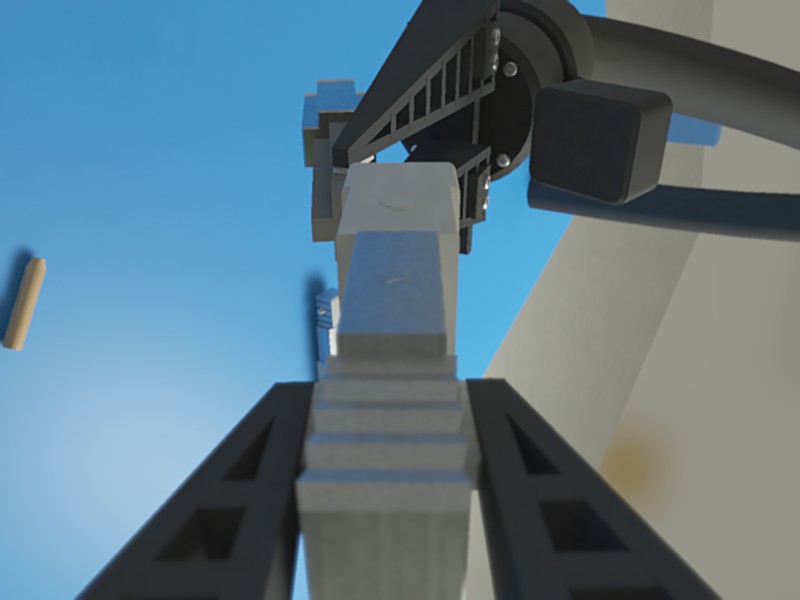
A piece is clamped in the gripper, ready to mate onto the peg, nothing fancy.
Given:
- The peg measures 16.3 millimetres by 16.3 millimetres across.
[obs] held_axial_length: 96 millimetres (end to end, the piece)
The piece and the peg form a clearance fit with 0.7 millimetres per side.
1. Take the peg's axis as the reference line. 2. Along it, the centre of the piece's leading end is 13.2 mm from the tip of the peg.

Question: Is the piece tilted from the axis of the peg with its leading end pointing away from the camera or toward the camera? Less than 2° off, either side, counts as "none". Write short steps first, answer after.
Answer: Leading end at (402, 212)
50 mm back along its center line: (396, 327)
If it were straight, that would be at (436, 336)
The difference has a component of 14.8 px toward the camera
At about 5.64 px/mm, that's 14.8 / 5.64 = 2.6 mm
Its tail end leans asin(2.6 / 50) = 3° that way, so its leading end points away from the camera
Answer: away
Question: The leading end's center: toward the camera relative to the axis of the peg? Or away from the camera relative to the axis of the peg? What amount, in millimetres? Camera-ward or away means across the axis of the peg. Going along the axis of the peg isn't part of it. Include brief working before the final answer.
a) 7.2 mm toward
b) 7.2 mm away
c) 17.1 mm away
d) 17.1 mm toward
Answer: Leading end at (402, 212), peg at (346, 229)
Gap along the axis ≈ 13.2 mm
Pushed straight on, it lands at (396, 191)
Its miss has a component of 28.9 px toward the camera
Scale that way ≈ 4.0 px/mm
Offset = 28.9 / 4.0 = 7.2 mm
Answer: a
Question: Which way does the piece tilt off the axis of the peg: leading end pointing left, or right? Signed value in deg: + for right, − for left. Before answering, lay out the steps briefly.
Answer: Leading end at (402, 212)
50 mm back along its center line: (396, 327)
If it were straight, that would be at (436, 336)
The difference has a component of 38.0 px left
At about 6.69 px/mm, that's 38.0 / 6.69 = 5.7 mm
Its tail end leans asin(5.7 / 50) = 7° that way, so its leading end points right
Answer: 7
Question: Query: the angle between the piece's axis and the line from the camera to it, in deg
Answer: 20
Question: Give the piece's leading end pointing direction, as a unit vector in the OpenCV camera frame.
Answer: [0.02, -0.46, 0.89]
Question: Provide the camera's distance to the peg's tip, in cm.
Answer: 16.0 cm
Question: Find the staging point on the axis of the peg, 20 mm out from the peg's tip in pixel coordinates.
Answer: (349, 266)
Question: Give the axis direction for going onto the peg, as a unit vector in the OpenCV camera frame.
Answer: [-0.10, -0.49, 0.87]
